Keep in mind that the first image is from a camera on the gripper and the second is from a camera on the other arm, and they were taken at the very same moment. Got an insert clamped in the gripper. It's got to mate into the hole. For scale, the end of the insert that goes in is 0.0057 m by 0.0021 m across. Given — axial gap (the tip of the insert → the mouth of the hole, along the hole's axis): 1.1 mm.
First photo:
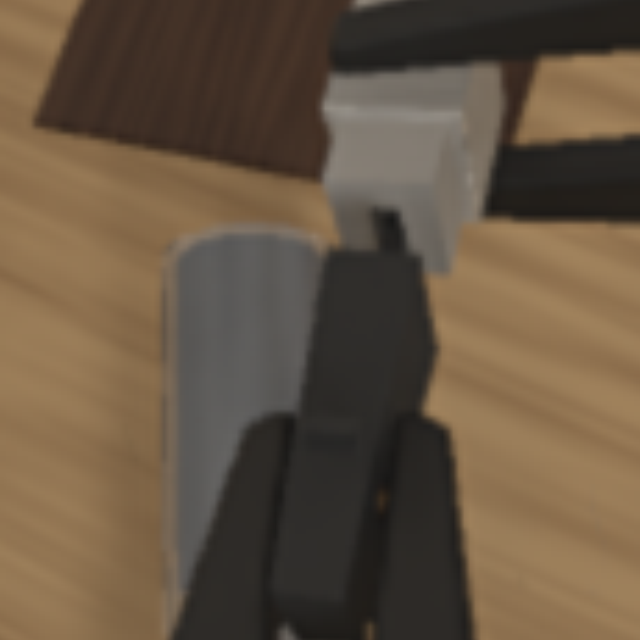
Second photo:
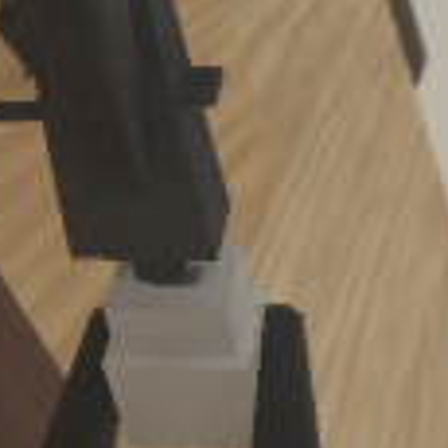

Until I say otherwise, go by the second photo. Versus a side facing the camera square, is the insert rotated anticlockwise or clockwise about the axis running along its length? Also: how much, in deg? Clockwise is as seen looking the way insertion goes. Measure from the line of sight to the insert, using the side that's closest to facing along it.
22° clockwise
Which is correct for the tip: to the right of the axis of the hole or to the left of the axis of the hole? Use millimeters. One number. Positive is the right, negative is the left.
-1
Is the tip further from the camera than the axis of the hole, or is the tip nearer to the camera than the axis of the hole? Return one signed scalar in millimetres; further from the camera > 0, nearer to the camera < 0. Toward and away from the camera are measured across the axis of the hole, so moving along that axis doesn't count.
-1
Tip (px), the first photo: [397, 243]
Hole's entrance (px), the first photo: [388, 228]
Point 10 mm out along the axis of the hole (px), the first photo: [367, 315]
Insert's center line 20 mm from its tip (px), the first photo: [357, 428]
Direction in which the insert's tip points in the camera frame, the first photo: [0.08, -0.88, 0.48]
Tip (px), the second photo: [162, 275]
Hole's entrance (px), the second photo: [172, 275]
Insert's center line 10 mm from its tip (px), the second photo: [145, 207]
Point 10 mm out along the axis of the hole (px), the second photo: [158, 208]
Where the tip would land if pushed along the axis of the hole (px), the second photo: [164, 282]
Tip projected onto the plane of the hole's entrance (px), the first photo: [399, 234]
